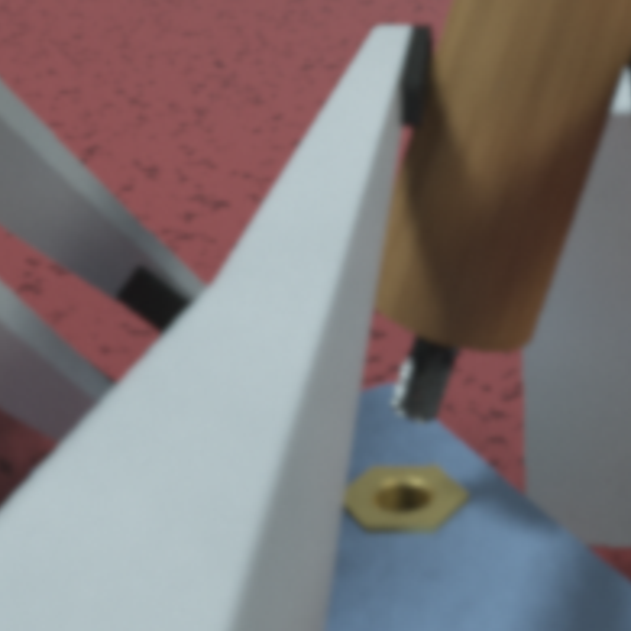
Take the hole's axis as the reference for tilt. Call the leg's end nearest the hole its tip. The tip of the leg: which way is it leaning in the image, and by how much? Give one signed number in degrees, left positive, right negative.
19°

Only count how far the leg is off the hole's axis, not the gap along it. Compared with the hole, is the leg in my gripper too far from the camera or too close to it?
It's too far from the camera.

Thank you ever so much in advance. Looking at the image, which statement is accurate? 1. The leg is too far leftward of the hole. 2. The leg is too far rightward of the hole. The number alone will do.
2

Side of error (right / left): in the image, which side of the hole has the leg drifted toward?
Right

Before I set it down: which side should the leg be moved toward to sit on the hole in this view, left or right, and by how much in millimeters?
Left, 2.0 millimeters
